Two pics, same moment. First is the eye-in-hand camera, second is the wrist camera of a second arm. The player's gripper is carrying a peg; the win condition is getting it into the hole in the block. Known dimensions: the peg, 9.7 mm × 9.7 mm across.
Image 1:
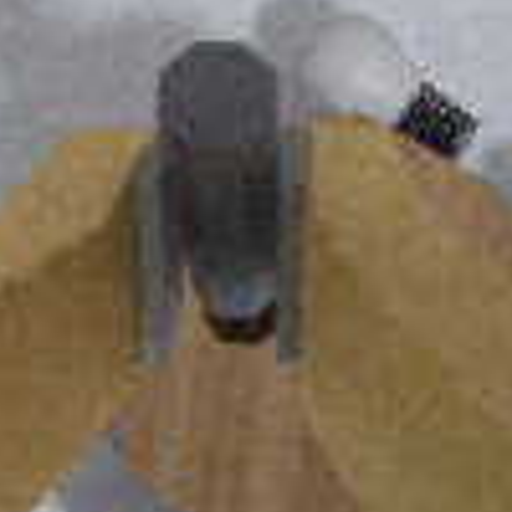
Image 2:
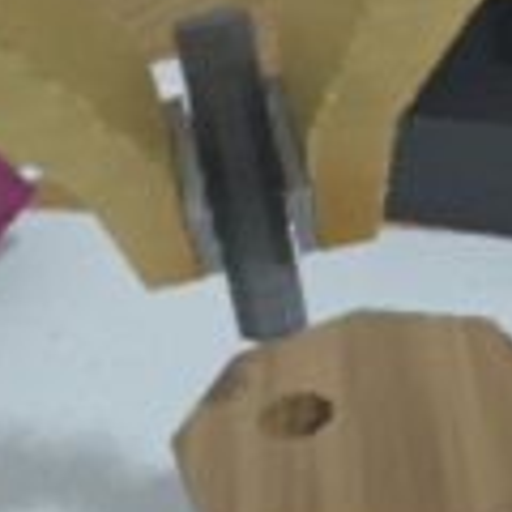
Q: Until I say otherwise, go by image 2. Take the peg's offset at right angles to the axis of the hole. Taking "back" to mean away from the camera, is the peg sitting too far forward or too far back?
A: too far forward
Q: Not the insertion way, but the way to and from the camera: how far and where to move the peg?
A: 1.2 mm farther from the camera
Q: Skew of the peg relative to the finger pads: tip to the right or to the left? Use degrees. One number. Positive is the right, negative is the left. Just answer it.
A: -1
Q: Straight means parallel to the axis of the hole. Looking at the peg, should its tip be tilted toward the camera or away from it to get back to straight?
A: away
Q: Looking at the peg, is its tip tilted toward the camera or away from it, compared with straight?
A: toward
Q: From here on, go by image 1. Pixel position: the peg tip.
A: [237, 275]
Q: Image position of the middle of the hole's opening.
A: [246, 300]
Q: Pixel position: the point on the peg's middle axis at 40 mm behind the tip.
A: [219, 113]
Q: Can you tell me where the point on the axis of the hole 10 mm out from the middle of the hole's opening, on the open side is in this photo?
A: [242, 280]
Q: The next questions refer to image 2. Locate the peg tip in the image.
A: [273, 325]
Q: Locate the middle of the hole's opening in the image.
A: [294, 415]
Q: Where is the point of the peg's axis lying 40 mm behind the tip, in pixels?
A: [216, 45]
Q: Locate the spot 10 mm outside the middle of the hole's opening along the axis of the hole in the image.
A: [282, 359]
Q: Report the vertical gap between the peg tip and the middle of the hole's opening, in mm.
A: 16.7 mm
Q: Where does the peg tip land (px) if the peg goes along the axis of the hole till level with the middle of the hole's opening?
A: [295, 420]
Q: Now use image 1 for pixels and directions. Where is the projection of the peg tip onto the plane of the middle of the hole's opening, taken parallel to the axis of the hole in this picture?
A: [245, 310]
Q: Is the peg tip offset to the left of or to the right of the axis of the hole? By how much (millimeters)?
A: Left, 0.1 mm
